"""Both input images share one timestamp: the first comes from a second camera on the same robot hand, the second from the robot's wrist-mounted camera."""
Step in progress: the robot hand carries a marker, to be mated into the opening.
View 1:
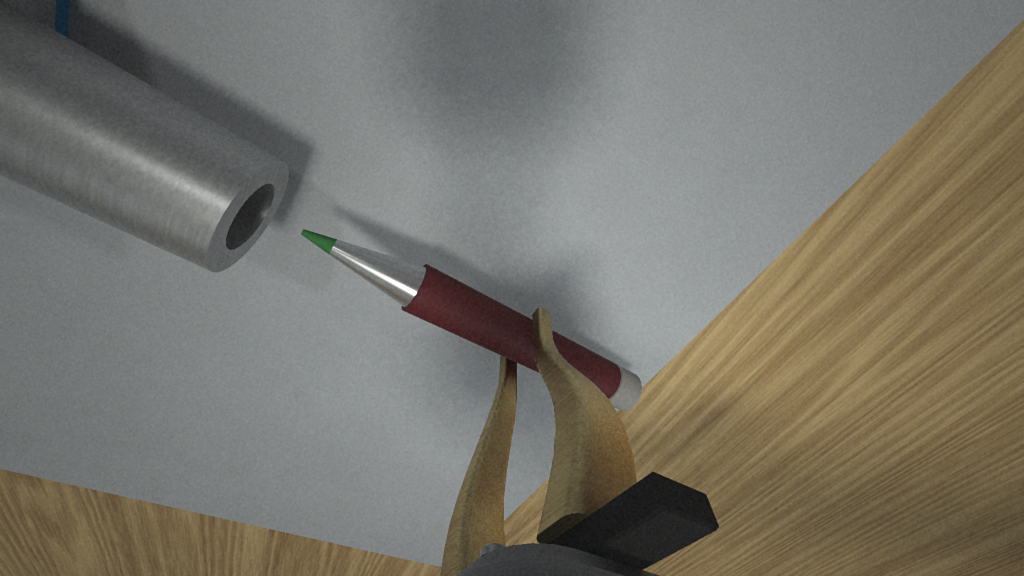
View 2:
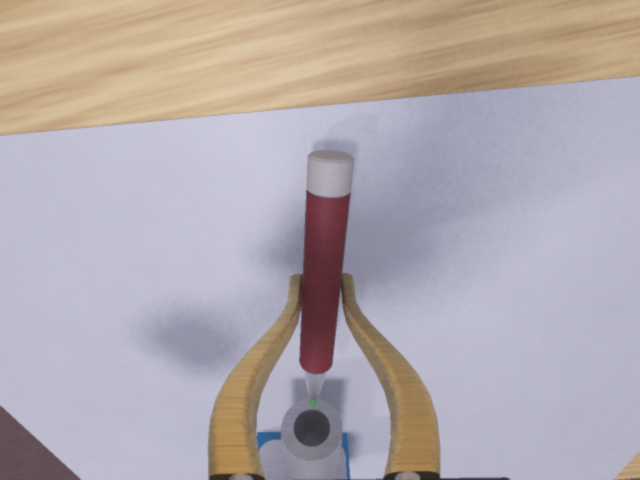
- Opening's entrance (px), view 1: (251, 216)
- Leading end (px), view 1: (302, 231)
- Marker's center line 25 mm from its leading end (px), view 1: (384, 272)
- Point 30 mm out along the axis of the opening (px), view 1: (359, 271)
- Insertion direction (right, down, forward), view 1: [-0.82, -0.48, -0.32]
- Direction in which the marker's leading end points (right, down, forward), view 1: [-0.79, -0.45, -0.42]
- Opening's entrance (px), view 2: (311, 427)
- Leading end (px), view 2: (312, 407)
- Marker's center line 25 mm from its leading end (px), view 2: (314, 375)
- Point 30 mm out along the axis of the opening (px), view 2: (312, 395)
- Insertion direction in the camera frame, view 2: [-0.02, 0.84, 0.55]
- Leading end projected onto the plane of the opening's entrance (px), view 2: (312, 418)
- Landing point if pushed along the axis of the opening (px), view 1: (261, 210)
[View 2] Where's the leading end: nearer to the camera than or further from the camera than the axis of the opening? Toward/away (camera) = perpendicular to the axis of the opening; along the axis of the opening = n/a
Further
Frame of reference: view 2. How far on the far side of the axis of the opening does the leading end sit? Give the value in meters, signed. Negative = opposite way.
+0.0050
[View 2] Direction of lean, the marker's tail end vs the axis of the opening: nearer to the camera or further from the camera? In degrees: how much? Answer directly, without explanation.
6° further
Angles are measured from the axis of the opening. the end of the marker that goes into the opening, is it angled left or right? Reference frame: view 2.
left
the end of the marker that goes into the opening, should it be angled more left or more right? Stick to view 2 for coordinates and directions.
right
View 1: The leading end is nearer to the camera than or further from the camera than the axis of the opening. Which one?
Further
